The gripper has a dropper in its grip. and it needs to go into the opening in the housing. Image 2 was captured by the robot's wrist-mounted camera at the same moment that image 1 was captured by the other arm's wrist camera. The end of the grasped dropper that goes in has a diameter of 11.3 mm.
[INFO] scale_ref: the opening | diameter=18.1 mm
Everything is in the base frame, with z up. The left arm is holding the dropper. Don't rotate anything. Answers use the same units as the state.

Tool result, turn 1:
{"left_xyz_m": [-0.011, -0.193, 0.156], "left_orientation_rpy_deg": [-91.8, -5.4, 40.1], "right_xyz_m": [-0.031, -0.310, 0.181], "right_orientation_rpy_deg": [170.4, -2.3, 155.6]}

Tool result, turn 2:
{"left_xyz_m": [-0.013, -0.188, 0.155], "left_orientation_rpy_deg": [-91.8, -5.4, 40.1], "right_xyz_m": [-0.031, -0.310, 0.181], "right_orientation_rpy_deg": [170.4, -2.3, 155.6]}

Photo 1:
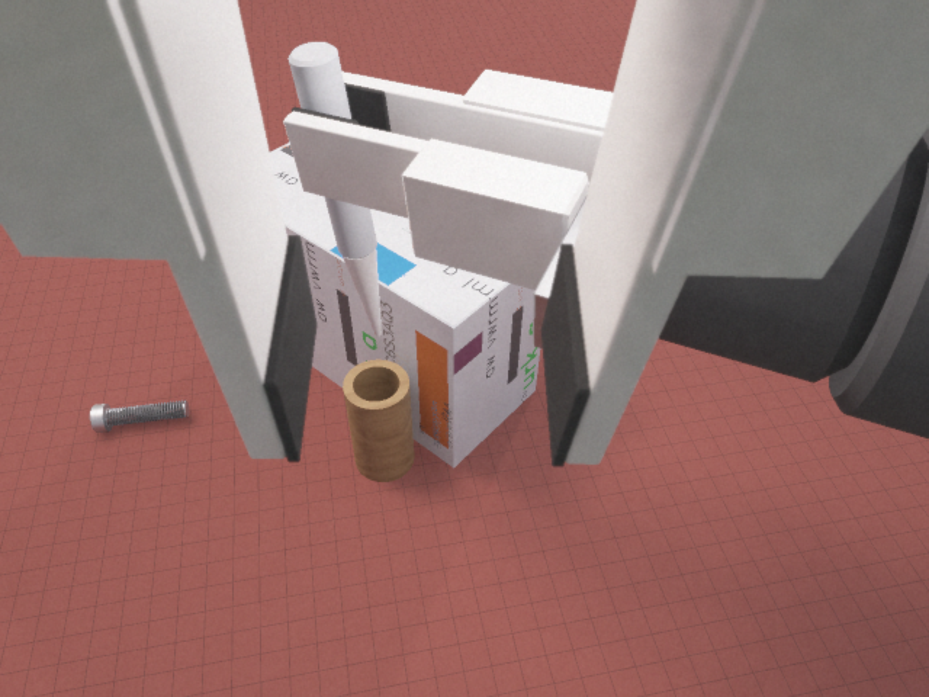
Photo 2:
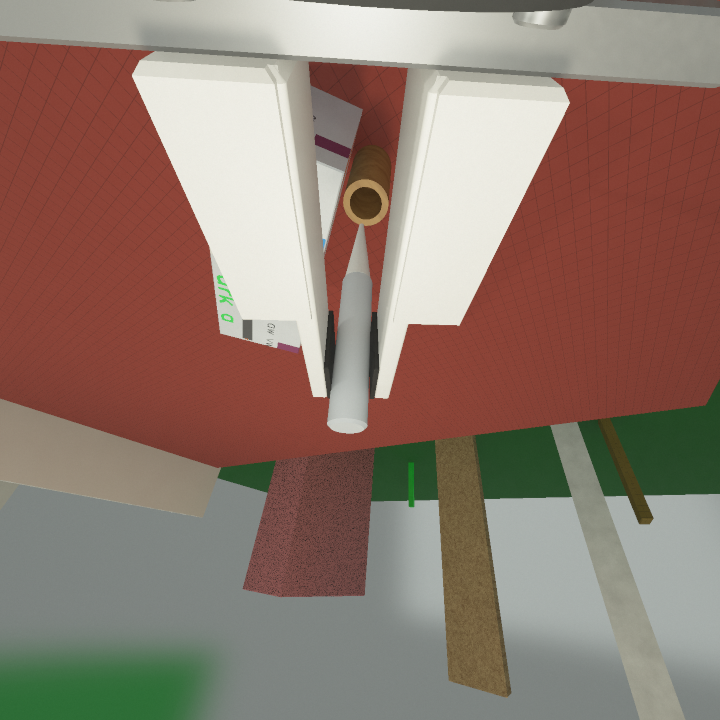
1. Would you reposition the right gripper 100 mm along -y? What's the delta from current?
[0.000, -0.100, 0.000]
